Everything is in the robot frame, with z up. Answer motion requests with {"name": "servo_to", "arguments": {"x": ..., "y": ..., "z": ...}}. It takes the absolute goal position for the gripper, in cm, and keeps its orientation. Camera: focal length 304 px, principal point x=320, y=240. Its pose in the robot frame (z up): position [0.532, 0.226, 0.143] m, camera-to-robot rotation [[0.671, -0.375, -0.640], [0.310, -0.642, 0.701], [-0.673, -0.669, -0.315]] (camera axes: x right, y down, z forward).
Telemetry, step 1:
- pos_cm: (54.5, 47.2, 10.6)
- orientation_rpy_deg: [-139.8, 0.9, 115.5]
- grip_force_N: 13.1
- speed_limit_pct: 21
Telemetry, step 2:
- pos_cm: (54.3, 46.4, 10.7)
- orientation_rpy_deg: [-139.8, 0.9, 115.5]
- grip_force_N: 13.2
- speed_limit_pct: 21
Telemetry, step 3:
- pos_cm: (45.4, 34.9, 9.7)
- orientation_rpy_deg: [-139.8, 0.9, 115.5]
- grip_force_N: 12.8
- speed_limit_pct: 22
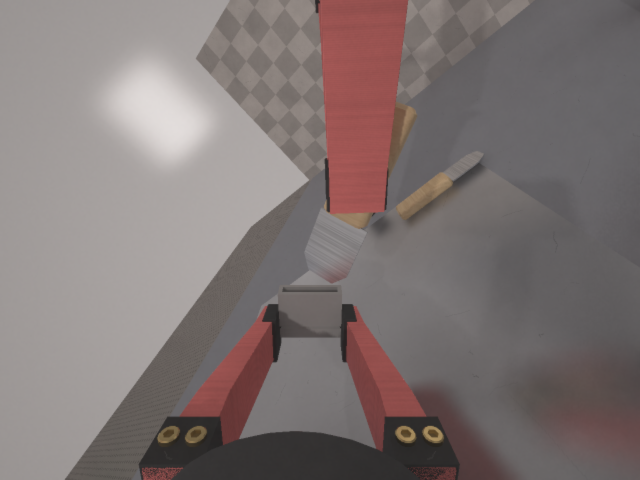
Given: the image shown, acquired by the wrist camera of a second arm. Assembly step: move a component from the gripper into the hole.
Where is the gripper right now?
(45.4, 34.9, 9.7)
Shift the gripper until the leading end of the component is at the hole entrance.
{"name": "servo_to", "arguments": {"x": 44.3, "y": 34.6, "z": 9.3}}
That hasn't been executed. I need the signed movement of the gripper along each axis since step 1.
(-9.1, -12.3, -0.9)
